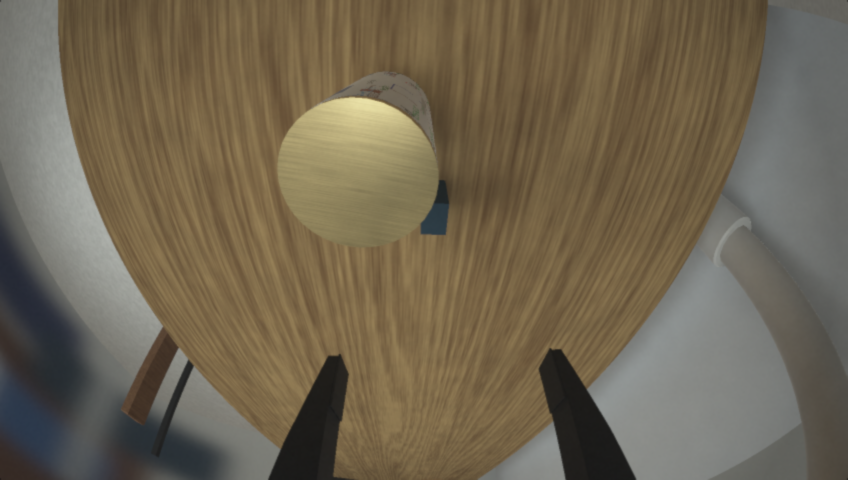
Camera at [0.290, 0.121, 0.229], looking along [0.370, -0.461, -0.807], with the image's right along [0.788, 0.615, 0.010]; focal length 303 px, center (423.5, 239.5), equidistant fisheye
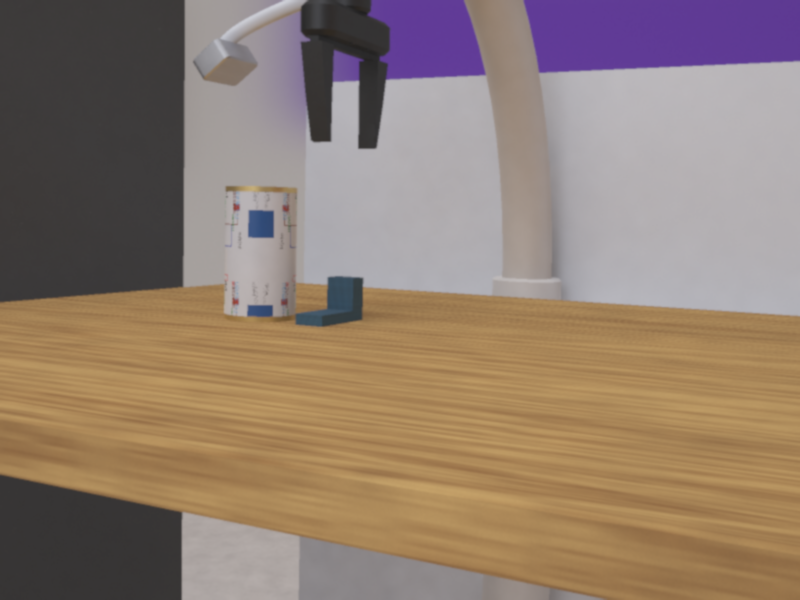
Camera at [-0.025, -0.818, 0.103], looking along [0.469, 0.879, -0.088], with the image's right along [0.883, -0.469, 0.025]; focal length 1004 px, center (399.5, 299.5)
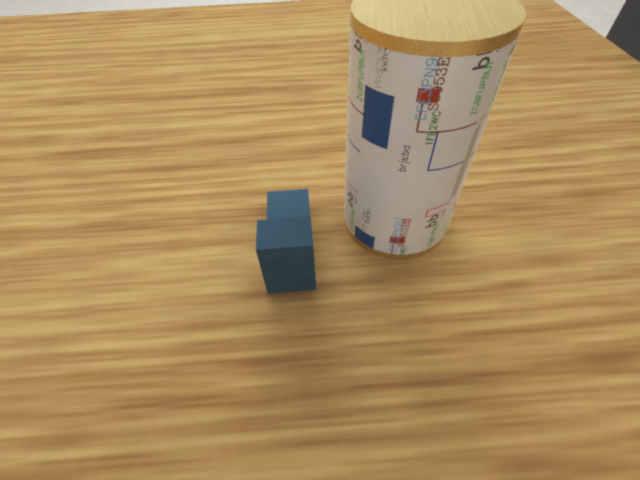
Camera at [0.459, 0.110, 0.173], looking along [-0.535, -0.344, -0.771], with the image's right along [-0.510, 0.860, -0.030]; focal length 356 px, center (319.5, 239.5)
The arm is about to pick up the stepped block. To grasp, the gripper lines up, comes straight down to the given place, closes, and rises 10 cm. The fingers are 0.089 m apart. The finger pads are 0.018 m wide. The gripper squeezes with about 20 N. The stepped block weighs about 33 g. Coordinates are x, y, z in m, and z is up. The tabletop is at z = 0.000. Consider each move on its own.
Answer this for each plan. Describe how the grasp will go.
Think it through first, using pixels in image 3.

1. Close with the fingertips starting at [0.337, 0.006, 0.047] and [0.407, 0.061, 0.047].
Open fingertips: [276, 165] and [288, 306]
Their height above the table: 0.047 m
Way in: clear.
Between the pads: nothing. They close 0.007 m short of it.
Answer: The fingers miss it, and close on air.

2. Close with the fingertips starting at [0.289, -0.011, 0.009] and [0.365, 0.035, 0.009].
Open fingertips: [302, 162] and [299, 262]
Their height above the table: 0.009 m
Way in: a finger hits the stepped block at [311, 226].
Answer: A finger hits the stepped block on the way in.

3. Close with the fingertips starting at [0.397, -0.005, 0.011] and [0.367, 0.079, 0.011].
Open fingertips: [207, 271] and [367, 296]
Their height above the table: 0.011 m
Way in: clear.
The fingers overlap it by 0.029 m from their tips.
Width at the pads: 0.028 m
Once gripped, the pads press on it about 5° from head-on.
Weight: about 33 g
Center of mass: [288, 242], 0.023 m horizontally from the middle of where it's gripped
The pads can hold that.
Answer: It's held firmly, and lifts cleanly.
